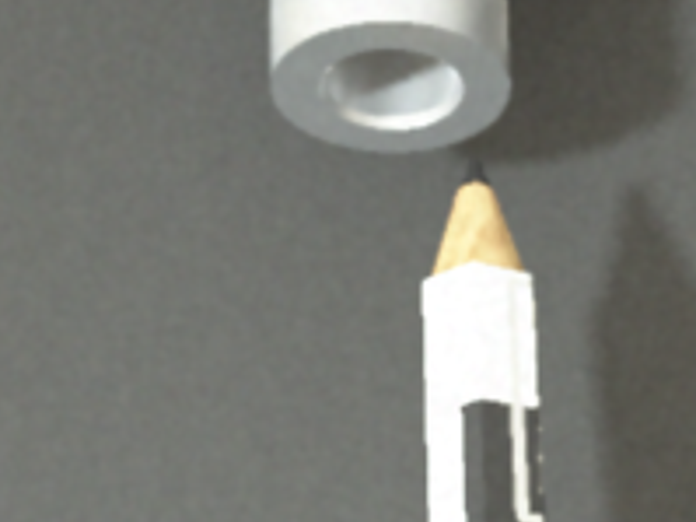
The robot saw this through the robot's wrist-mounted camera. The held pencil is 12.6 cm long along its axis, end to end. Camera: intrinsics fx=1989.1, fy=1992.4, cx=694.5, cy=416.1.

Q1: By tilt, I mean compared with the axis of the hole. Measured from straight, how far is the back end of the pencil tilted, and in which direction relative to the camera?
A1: 2.1°, toward the camera

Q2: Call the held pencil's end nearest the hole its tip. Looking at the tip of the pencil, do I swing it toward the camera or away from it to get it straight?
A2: Toward

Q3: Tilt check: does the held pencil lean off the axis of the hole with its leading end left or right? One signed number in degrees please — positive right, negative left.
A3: -0.2

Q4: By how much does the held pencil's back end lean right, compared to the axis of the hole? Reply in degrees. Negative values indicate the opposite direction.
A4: 0.2

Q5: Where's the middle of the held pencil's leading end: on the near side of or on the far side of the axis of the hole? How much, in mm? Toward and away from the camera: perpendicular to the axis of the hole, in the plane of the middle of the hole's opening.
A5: 0.5 mm to the far side
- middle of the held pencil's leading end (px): [474, 161]
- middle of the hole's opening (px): [391, 89]
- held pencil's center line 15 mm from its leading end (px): [481, 331]
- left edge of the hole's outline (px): [326, 90]
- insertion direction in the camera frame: [-0.08, -0.91, 0.40]
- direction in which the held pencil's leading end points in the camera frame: [-0.08, -0.90, 0.43]
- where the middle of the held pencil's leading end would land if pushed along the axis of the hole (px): [471, 92]
